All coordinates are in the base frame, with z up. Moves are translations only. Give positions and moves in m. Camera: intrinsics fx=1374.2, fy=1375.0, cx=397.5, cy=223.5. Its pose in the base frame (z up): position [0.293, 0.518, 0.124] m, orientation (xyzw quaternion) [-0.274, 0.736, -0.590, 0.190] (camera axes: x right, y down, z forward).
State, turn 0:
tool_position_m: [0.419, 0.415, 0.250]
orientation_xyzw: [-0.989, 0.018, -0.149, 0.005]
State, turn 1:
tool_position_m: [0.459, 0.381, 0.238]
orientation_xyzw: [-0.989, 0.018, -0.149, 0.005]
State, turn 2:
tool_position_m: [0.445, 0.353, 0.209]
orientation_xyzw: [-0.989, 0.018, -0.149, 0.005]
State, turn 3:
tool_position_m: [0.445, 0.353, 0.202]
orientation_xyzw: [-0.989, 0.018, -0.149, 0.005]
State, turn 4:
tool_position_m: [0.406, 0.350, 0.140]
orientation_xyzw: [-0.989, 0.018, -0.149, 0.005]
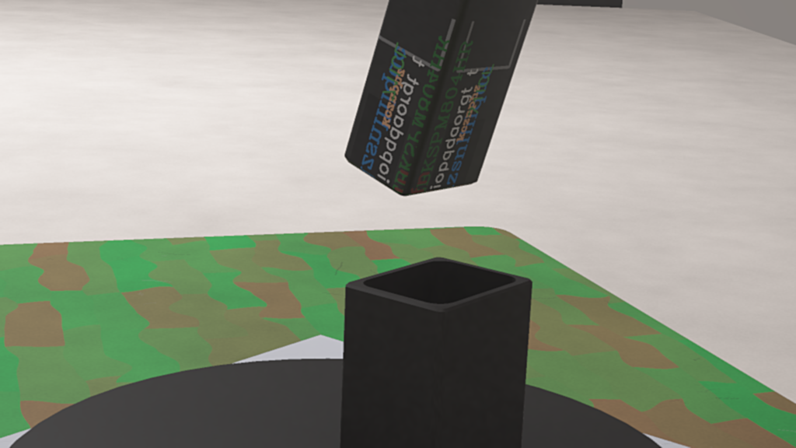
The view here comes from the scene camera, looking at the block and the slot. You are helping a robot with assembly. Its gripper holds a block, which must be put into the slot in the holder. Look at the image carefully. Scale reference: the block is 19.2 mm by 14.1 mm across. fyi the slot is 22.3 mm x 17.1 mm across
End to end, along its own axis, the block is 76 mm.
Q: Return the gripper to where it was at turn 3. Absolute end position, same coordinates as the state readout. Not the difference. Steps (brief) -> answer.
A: Now at [0.406, 0.350, 0.140]
Move by [0.039, 0.003, 0.062]
x: 0.406 + 0.039 = 0.445
y: 0.350 + 0.003 = 0.353
z: 0.140 + 0.062 = 0.202
Answer: [0.445, 0.353, 0.202]

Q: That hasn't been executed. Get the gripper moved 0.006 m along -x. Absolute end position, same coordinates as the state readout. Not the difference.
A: [0.400, 0.350, 0.140]
